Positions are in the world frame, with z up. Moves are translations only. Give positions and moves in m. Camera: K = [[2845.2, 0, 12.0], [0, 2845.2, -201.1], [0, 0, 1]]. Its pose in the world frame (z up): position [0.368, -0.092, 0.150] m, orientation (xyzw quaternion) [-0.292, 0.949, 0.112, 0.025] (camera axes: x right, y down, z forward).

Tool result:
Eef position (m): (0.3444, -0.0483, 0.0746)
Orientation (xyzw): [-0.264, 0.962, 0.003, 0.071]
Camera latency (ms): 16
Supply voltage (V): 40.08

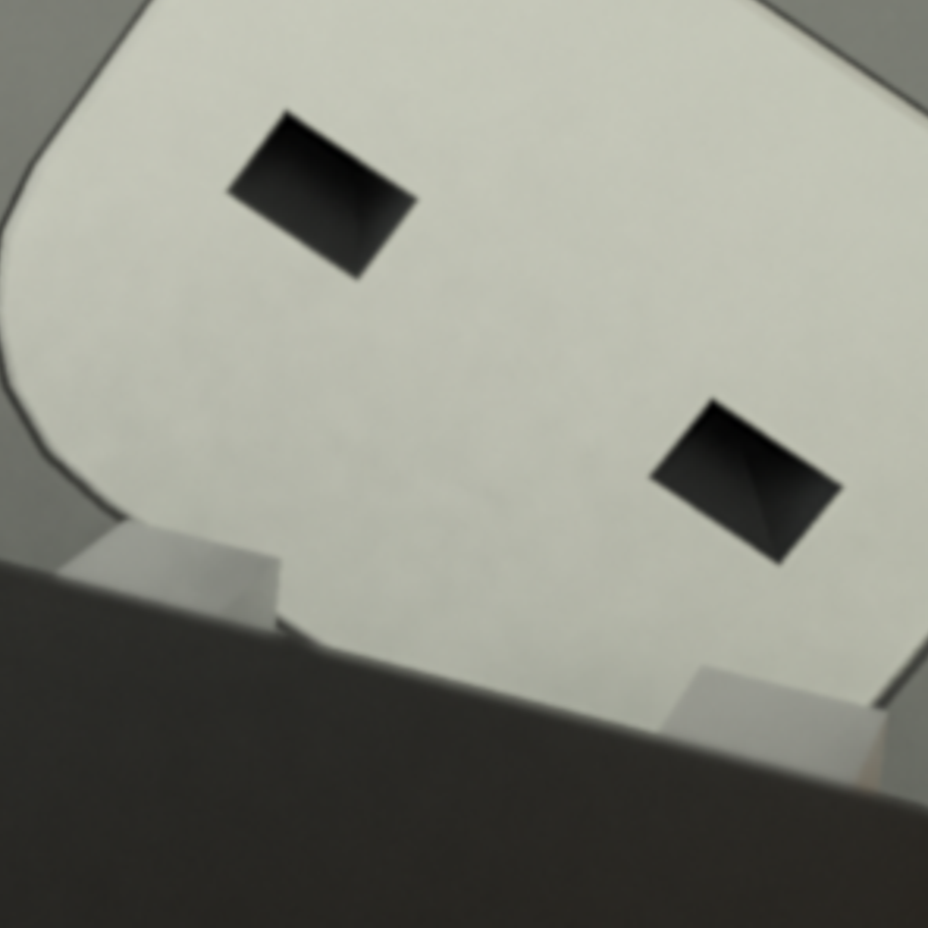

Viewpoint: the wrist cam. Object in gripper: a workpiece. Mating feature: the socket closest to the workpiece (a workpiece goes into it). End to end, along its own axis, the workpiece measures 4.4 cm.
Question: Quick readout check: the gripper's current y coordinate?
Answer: -0.0483
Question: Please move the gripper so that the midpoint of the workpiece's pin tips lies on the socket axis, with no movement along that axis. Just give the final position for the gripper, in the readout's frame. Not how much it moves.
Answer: (0.3442, -0.0534, 0.0746)
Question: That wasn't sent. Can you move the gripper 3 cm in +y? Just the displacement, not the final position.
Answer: (0.0000, 0.0300, 0.0000)
